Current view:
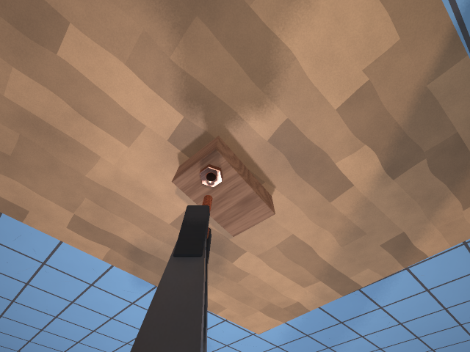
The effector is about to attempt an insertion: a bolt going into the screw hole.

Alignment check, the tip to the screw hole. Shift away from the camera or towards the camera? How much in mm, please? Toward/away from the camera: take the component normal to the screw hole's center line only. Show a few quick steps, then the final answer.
Tip at [208, 198], screw hole at [210, 177]
Gap along the axis ≈ 10.9 mm
Pushed straight in, it lands at [210, 188]
Its miss has a component of 11.1 px away from the camera
Scale that way ≈ 1.17 px/mm
Offset = 11.1 / 1.17 = 9.5 mm
=> 9.5 mm towards
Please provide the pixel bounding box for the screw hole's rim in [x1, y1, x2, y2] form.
[205, 173, 216, 181]
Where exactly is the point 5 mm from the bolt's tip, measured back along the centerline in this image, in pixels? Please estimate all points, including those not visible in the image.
[207, 202]
